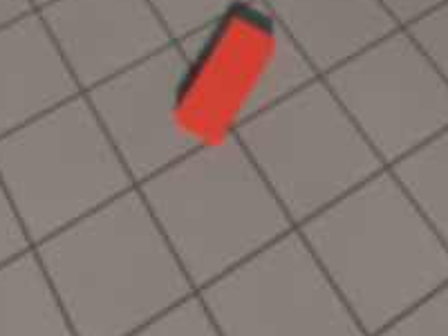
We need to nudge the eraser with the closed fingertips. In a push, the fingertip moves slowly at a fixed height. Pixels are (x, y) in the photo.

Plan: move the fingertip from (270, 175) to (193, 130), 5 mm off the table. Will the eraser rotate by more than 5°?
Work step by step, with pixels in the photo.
In the photo, it goes mostly left.
The center of mass is at (226, 81).
The push's line passes below the center of mass.
Pushing left, below the center of mass, turns it clockwise.
Answer: Yes.
